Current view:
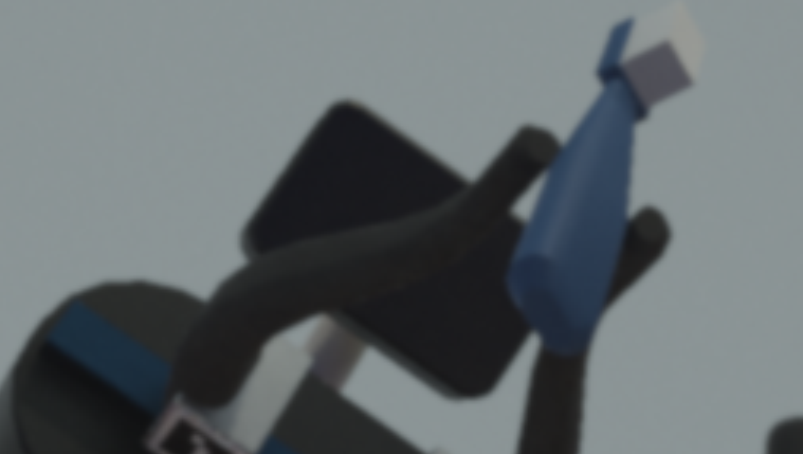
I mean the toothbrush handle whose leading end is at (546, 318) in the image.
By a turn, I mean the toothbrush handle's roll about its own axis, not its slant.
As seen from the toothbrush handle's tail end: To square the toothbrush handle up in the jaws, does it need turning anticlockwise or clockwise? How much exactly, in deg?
clockwise, 24°
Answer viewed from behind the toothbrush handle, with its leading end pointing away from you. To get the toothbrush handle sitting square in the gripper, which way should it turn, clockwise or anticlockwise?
clockwise
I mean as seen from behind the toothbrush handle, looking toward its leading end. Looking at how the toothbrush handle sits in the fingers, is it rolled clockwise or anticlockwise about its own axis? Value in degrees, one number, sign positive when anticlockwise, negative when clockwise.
24
